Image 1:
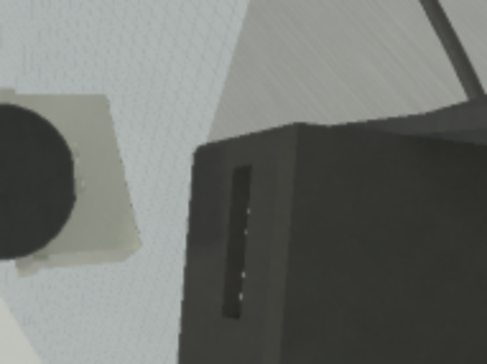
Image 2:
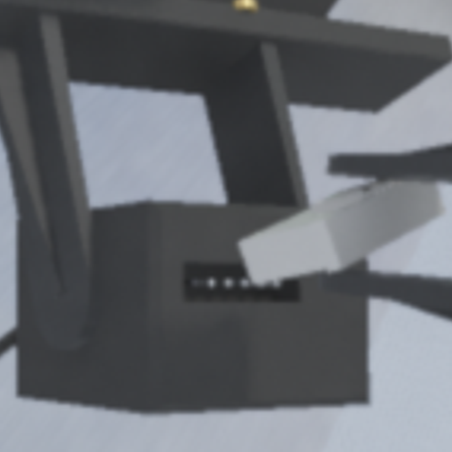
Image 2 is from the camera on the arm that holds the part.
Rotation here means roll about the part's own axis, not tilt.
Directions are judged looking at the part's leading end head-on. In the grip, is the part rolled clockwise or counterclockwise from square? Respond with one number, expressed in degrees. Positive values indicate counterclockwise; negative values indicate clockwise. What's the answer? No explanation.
-19.7
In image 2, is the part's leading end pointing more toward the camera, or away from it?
away
